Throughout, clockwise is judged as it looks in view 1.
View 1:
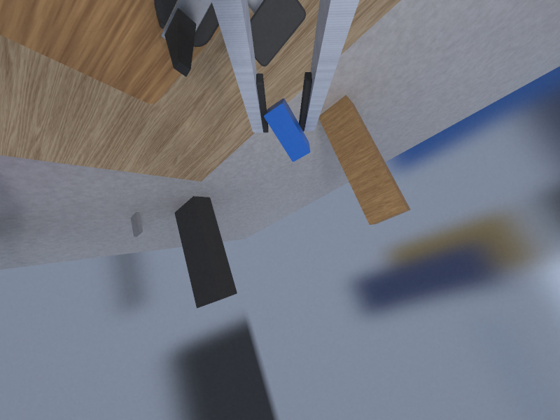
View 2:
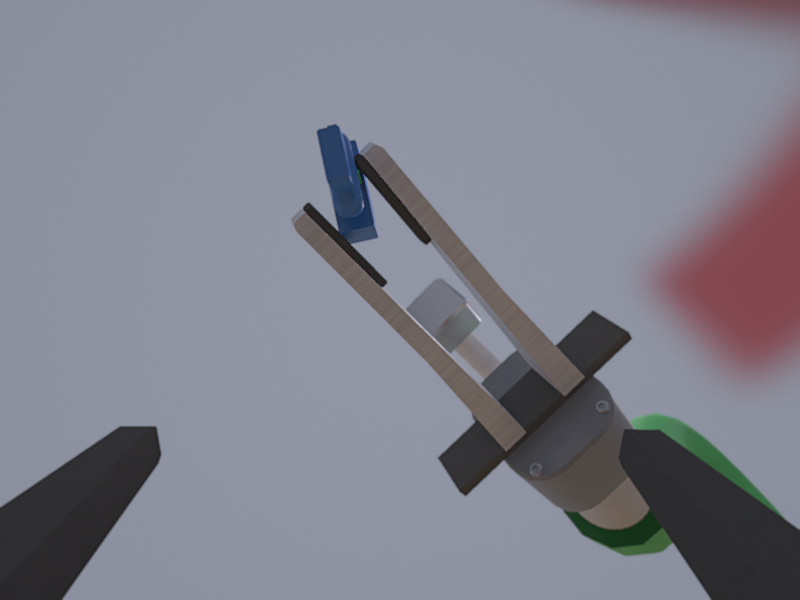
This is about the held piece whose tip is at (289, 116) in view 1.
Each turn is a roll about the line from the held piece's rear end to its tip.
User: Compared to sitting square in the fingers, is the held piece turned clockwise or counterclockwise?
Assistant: Counterclockwise
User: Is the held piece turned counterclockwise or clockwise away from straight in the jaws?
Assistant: Counterclockwise
